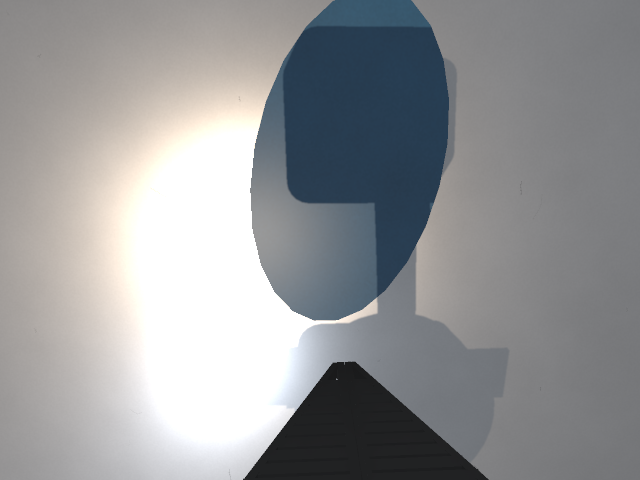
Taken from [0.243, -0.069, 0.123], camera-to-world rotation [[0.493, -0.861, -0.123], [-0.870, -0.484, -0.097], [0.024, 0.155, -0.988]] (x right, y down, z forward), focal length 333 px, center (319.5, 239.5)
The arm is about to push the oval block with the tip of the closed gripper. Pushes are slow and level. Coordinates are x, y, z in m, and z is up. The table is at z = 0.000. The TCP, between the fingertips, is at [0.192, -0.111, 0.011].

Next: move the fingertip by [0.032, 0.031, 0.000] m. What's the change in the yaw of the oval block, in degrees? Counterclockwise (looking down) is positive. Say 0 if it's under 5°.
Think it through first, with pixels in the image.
The push goes from [343, 367] to [313, 250].
In the image, it goes mostly up.
The center of mass is at [342, 169].
The push's line passes left of the center of mass.
Pushing up, left of the center of mass, turns it clockwise.
Answer: -7
